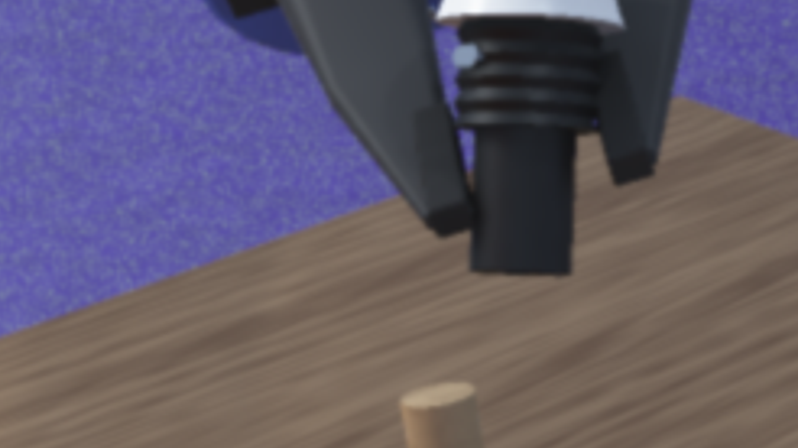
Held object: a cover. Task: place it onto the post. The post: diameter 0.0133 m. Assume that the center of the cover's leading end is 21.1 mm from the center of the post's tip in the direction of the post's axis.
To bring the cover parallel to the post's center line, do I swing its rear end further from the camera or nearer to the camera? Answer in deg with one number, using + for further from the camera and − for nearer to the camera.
-16
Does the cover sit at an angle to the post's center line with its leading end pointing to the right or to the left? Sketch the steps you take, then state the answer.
Leading end at (520, 274)
30 mm back along its center line: (527, 99)
If it were straight, that would be at (493, 103)
The difference has a component of 34.5 px to the right
At about 5.88 px/mm, that's 34.5 / 5.88 = 5.9 mm
Its rear end leans asin(5.9 / 30) = 11° that way, so its leading end points to the left
So: left
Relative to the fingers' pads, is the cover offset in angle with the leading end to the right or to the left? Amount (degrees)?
left, 18°
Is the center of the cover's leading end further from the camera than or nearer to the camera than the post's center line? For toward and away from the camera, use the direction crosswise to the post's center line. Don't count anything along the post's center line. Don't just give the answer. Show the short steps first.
Leading end at (520, 274), post at (437, 394)
Gap along the axis ≈ 21.1 mm
Pushed straight on, it lands at (538, 390)
Its miss has a component of 12.4 px nearer to the camera
Scale that way ≈ 1.64 px/mm
Offset = 12.4 / 1.64 = 7.6 mm
So: nearer
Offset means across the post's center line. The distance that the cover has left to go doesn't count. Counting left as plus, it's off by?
-17.5 mm
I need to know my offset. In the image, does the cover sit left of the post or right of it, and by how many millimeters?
Right of it, 17.5 mm
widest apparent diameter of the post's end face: 75 px
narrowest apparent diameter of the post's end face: 21 px
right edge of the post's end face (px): (474, 388)
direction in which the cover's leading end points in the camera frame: [-0.04, 1.00, 0.00]
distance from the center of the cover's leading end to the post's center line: 19.1 mm
